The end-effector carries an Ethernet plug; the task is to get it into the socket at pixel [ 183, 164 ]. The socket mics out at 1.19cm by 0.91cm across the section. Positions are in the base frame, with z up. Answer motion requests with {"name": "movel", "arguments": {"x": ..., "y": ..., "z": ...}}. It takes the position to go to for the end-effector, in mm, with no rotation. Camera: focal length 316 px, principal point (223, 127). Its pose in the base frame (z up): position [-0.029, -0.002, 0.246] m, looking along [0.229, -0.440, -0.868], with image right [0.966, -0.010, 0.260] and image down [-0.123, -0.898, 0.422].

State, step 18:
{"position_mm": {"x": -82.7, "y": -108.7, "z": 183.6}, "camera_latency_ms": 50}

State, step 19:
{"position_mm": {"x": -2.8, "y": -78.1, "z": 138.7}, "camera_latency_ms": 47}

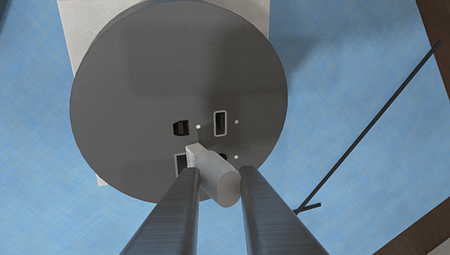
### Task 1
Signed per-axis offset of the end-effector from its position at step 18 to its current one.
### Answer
{"x": 79.9, "y": 30.6, "z": -44.9}
